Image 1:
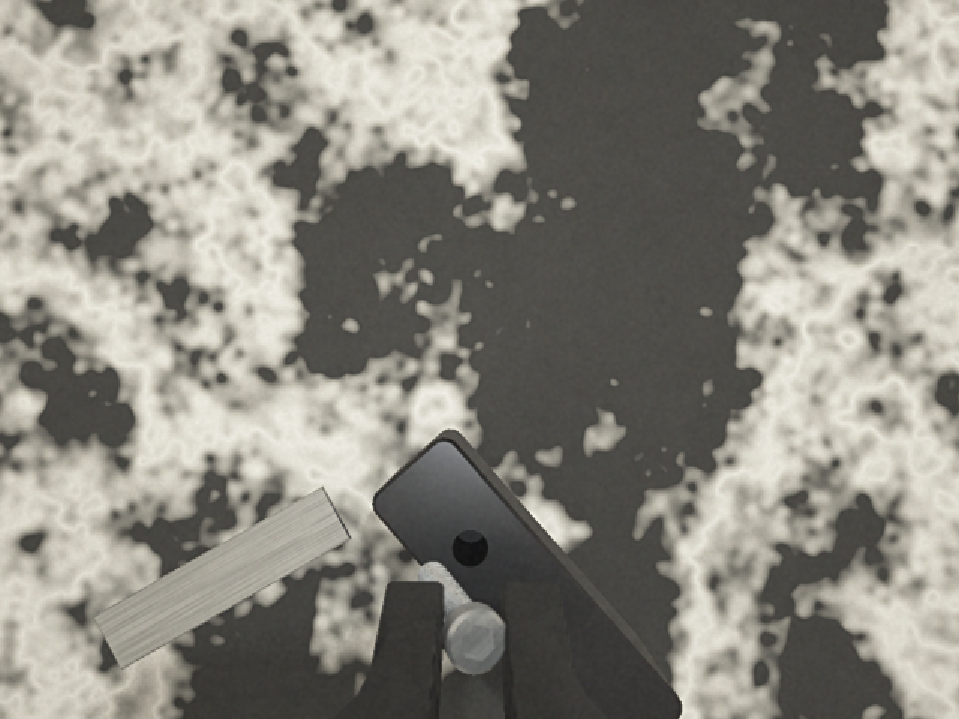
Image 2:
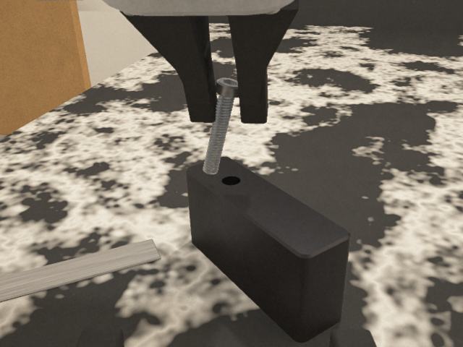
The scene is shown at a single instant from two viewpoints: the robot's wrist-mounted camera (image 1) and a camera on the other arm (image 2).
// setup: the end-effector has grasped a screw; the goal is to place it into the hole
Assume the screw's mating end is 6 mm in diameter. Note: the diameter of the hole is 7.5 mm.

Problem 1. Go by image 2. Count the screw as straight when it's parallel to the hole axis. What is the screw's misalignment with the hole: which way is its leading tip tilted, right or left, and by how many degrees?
Left, 14.0 degrees

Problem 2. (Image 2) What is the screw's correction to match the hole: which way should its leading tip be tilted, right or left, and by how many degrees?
Right, 14.0 degrees

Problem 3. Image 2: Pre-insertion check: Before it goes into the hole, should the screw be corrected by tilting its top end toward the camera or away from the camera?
Its top end should be tilted 2.6° away from the camera.

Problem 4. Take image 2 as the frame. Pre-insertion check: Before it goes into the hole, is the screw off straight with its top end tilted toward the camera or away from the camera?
Its top end is tilted 2.6° toward the camera.

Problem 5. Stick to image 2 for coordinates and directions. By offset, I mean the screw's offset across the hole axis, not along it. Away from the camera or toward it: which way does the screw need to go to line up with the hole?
away

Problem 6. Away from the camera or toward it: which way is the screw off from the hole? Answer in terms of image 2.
toward

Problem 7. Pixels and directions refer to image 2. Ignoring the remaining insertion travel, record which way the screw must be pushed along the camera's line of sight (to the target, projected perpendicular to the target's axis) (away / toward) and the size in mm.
Away, 2.7 mm

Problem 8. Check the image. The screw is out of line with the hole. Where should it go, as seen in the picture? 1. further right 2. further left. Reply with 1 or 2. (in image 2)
1
